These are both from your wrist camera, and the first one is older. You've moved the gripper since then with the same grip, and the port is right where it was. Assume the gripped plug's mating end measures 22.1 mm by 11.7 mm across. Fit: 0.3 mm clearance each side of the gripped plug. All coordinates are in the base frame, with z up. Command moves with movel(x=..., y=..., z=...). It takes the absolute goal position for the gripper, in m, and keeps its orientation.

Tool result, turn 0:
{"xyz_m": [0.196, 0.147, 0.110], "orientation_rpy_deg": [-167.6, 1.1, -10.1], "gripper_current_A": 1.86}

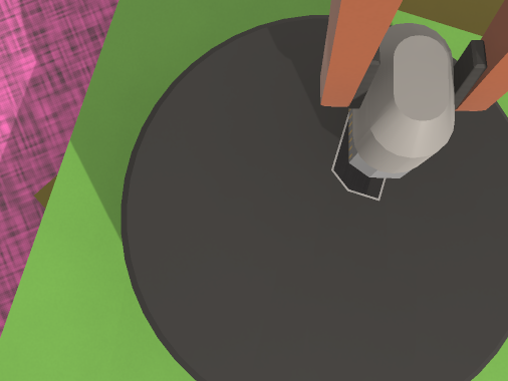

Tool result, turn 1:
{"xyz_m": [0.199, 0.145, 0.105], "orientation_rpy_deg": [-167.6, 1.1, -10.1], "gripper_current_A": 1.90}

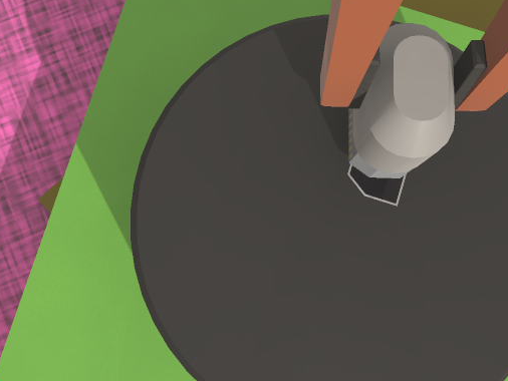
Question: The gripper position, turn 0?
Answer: [0.196, 0.147, 0.110]

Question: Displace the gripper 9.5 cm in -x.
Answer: movel(x=0.104, y=0.145, z=0.105)
